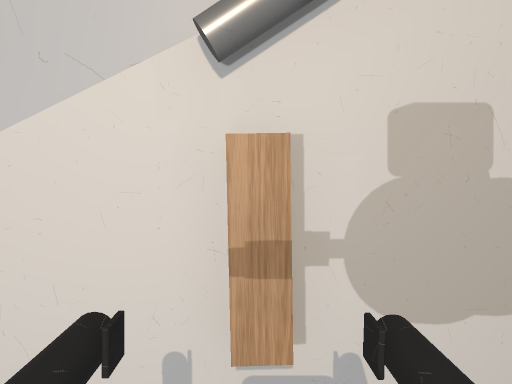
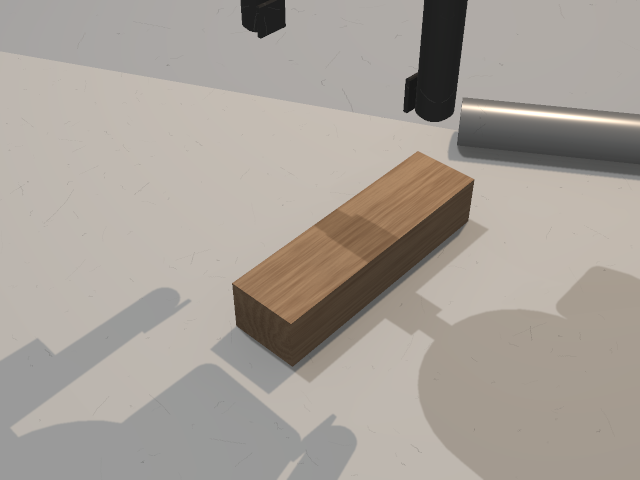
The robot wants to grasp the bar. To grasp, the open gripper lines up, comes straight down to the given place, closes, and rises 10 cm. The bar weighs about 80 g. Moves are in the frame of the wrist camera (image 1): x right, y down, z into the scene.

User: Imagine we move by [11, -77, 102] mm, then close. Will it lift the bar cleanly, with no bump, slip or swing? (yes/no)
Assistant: yes
